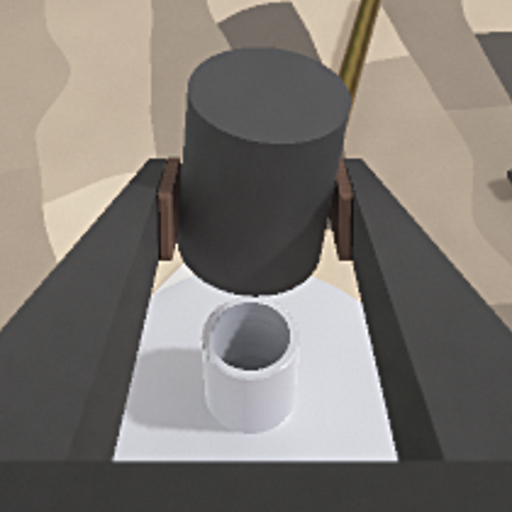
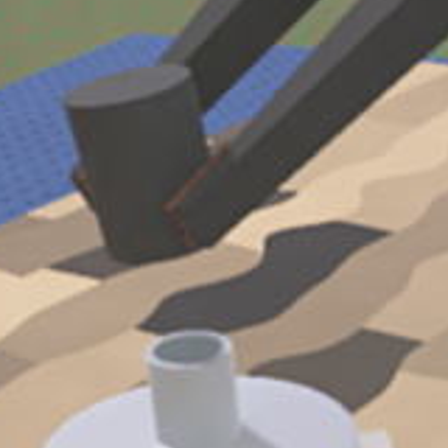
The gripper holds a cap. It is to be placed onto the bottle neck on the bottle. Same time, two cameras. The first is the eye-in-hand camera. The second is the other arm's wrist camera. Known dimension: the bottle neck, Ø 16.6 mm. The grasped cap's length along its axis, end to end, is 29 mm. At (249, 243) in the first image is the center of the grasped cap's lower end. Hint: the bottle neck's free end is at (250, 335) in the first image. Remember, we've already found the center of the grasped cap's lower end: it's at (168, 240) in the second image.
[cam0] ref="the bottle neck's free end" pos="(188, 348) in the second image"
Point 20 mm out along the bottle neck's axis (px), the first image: (249, 260)
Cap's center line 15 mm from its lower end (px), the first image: (259, 169)
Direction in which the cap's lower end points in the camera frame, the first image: [-0.10, 0.80, 0.59]
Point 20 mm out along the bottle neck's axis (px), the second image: (176, 249)
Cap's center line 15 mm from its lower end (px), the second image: (146, 161)
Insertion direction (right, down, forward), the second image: [0.03, 0.88, 0.48]
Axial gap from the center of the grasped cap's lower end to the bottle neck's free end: 22.2 mm
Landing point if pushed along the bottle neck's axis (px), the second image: (181, 351)
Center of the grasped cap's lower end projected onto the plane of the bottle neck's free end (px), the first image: (250, 326)
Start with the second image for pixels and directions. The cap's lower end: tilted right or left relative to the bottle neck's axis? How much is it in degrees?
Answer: Right, 8 degrees
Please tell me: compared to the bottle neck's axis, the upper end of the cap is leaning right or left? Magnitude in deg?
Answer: Left, 8 degrees
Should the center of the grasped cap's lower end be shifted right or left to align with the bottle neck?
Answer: Right
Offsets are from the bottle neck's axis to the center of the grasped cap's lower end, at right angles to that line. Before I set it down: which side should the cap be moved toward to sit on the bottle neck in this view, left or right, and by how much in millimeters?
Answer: Right, 1.3 millimeters
